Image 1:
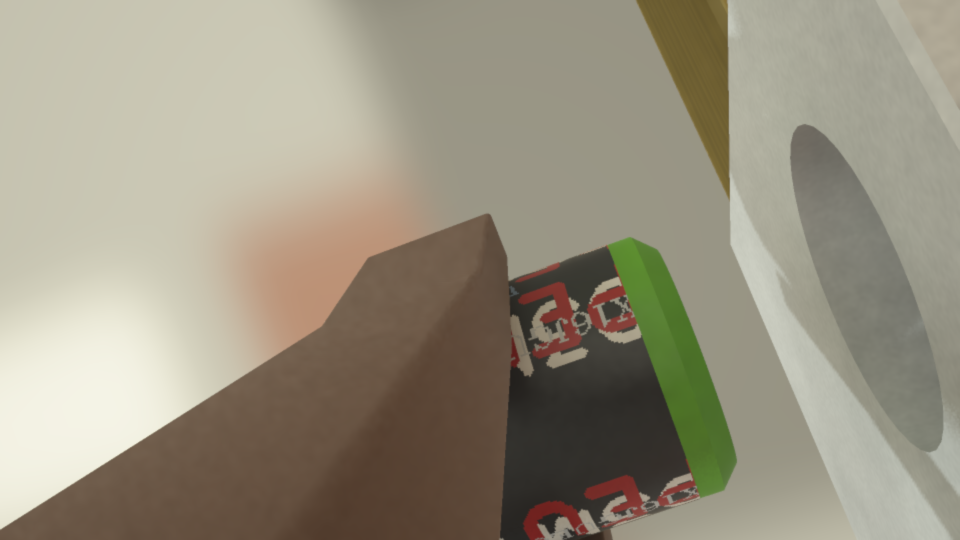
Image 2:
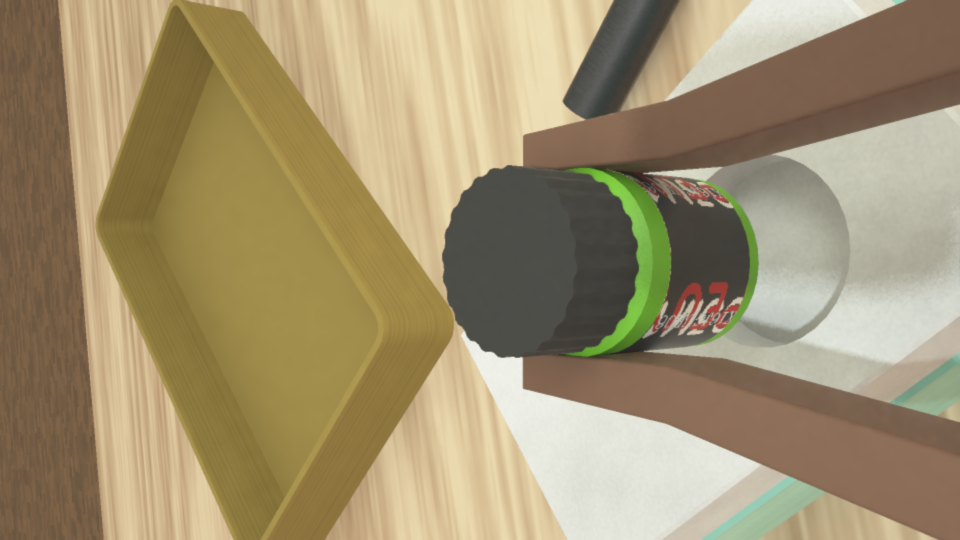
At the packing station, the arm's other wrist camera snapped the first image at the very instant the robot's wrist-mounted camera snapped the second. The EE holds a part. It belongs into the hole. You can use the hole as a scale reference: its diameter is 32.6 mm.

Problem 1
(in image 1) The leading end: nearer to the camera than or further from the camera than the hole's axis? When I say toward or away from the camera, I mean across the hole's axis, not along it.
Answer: further
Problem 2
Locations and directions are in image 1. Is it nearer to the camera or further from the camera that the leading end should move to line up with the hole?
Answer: nearer
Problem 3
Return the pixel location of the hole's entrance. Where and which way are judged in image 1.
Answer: (858, 286)
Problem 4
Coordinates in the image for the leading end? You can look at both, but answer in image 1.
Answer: (695, 354)
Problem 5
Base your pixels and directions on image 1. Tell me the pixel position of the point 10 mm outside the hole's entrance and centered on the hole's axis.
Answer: (757, 322)
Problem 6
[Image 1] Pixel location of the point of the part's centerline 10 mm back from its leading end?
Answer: (599, 387)
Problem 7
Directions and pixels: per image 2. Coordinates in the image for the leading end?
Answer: (692, 262)
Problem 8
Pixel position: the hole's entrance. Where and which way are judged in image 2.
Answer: (758, 251)
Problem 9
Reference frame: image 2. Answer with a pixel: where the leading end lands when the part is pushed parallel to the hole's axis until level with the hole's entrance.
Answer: (748, 262)
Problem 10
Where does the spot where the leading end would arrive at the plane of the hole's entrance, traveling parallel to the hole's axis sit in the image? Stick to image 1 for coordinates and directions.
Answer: (856, 298)
